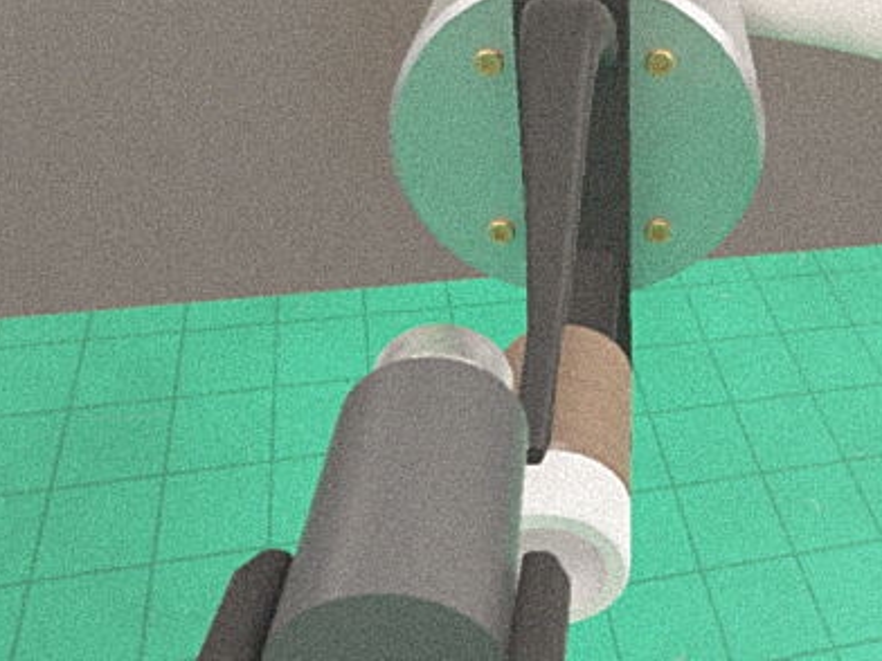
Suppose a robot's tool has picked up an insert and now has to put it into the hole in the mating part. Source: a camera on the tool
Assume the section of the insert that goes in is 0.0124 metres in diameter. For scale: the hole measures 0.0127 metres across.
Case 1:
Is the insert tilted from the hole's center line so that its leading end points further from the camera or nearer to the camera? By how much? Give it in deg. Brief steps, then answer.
If it were straight, the insert would be seen about 42° from end-on
It's seen about 40° from end-on
Its back end leans 42 - 40 = 2° nearer to the camera, so its leading end points further from the camera
Answer: further, 2°
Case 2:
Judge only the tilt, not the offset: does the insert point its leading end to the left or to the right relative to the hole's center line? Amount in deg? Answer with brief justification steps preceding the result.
Leading end at (444, 377)
20 mm back along its center line: (410, 554)
If it were straight, that would be at (398, 560)
The difference has a component of 11.0 px to the right
At about 13.79 px/mm, that's 11.0 / 13.79 = 0.8 mm
Its back end leans asin(0.8 / 20) = 2° that way, so its leading end points to the left
Answer: left, 2°
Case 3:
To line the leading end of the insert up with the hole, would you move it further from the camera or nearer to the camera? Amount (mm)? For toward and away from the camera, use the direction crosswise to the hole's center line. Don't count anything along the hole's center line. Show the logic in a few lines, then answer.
Leading end at (444, 377), hole at (545, 571)
Gap along the axis ≈ 0.5 mm
Pushed straight in, it lands at (444, 373)
Its miss has a component of 183.3 px nearer to the camera
Scale that way ≈ 7.56 px/mm
Offset = 183.3 / 7.56 = 24.2 mm
Answer: further, 24.2 mm
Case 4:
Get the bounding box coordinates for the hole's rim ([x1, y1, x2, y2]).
[483, 527, 606, 612]
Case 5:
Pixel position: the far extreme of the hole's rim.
(536, 612)
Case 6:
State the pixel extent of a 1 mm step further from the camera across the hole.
6.8
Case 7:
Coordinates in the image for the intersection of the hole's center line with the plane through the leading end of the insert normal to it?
(544, 575)
